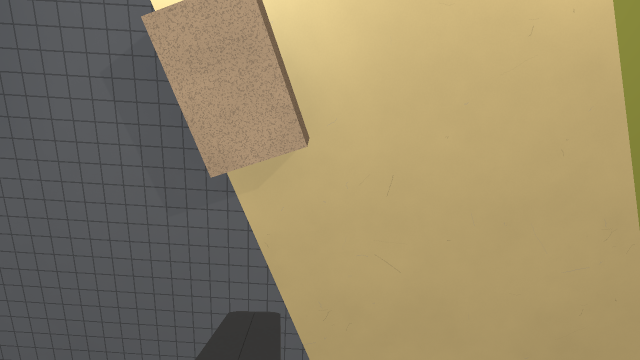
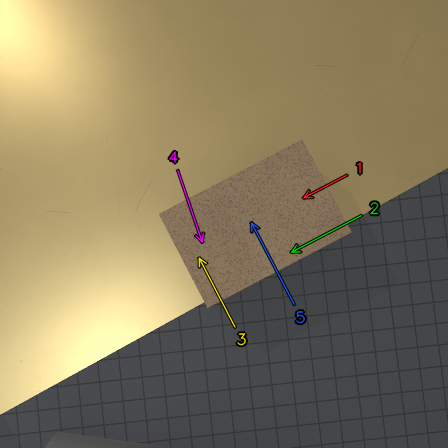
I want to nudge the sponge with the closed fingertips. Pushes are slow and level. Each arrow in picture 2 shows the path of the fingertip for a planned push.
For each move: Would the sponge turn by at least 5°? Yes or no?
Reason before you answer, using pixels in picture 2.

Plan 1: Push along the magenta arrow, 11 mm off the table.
Center of mass: (252, 223)
Path: (177, 170) to (202, 241)
Looking along the push, its line passes 33 mm right of the center of mass.
Pushing on the right turns it counterclockwise.
Answer: Yes
